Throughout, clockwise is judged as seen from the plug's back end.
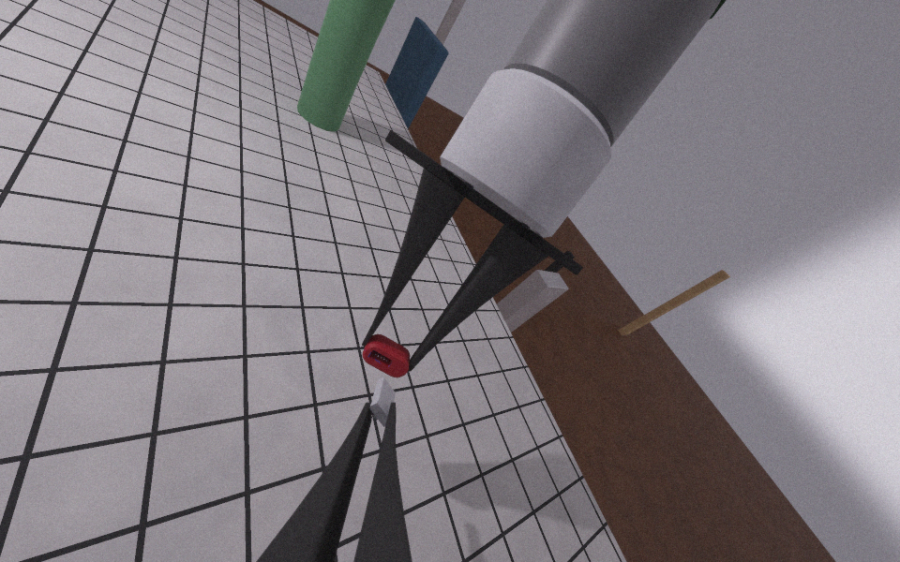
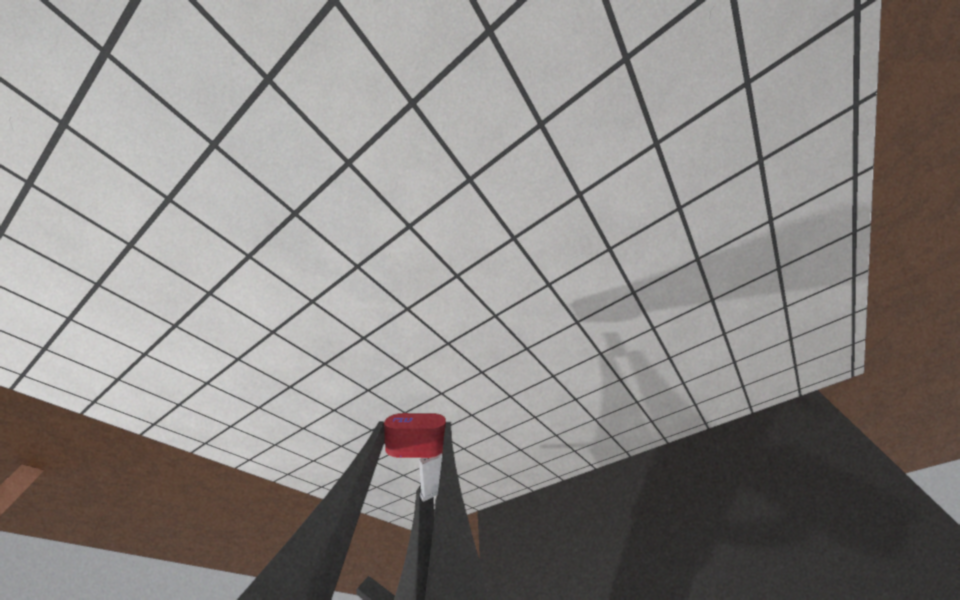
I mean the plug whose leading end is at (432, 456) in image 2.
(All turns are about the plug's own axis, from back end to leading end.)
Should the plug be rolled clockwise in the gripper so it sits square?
yes
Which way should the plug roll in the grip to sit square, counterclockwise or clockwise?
clockwise
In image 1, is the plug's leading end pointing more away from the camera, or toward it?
away
